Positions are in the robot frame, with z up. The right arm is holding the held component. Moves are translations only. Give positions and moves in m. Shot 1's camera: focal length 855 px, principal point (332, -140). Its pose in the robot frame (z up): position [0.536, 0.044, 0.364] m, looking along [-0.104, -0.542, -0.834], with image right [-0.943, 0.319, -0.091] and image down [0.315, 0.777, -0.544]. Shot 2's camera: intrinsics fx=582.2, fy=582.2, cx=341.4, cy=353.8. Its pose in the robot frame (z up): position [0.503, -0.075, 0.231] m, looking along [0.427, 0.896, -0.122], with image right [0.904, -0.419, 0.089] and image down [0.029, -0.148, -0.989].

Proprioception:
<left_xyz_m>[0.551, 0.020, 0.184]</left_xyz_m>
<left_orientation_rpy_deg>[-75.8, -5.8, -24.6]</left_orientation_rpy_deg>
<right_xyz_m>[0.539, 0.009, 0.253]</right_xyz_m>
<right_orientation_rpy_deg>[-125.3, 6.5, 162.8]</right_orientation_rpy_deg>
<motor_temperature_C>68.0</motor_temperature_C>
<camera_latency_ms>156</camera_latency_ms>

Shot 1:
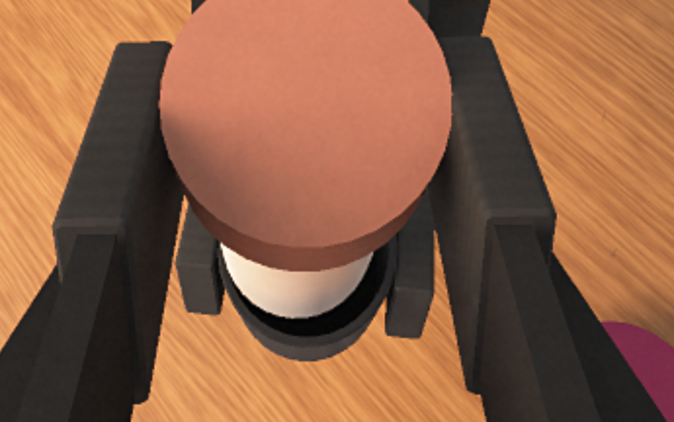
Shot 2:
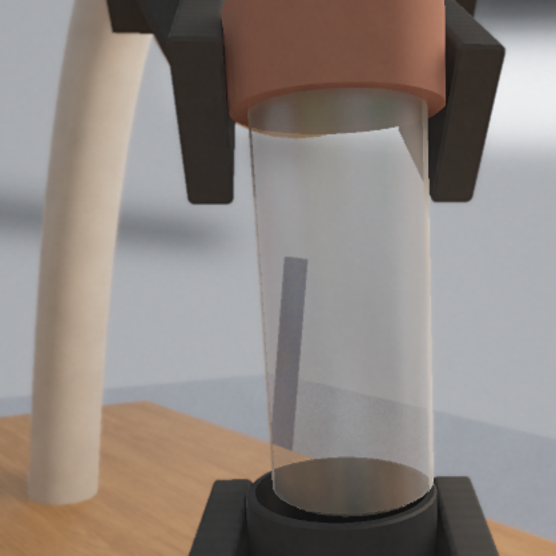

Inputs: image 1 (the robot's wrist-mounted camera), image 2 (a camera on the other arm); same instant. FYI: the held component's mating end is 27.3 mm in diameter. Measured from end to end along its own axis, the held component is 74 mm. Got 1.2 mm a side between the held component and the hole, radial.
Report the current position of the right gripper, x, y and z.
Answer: [0.539, 0.009, 0.253]
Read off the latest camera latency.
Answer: 156 ms
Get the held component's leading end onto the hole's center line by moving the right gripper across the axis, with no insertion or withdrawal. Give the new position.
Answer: [0.538, 0.011, 0.253]
